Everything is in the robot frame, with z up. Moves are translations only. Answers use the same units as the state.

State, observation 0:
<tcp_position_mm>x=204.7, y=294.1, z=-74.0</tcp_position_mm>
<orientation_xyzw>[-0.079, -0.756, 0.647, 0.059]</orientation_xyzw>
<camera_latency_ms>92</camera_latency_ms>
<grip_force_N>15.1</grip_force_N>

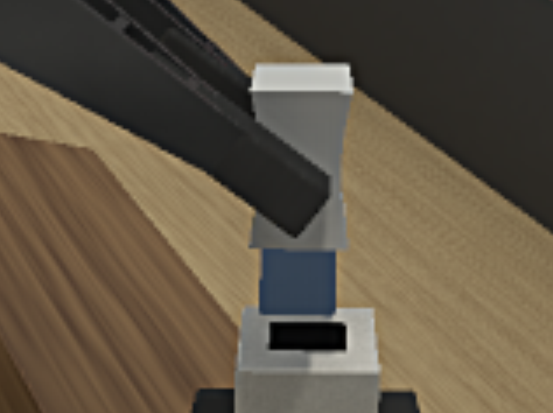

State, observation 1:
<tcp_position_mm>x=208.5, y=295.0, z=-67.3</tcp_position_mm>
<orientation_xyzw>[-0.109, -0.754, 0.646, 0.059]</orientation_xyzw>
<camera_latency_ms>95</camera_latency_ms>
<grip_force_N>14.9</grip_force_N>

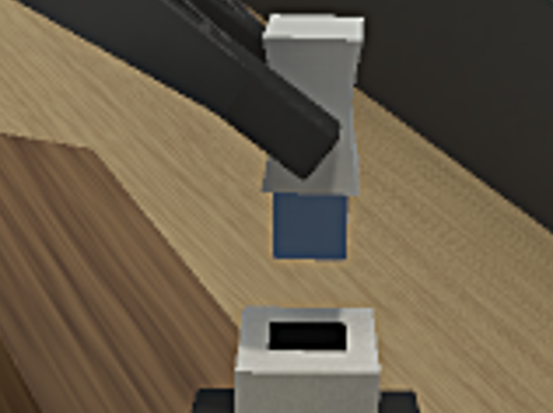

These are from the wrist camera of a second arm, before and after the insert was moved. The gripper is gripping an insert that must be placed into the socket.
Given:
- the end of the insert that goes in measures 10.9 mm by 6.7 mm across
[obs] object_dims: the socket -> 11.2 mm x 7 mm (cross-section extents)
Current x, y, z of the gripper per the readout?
x=208.5, y=295.0, z=-67.3
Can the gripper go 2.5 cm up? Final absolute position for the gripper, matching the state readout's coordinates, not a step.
x=208.5, y=295.0, z=-42.3
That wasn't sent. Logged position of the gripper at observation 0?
x=204.7, y=294.1, z=-74.0
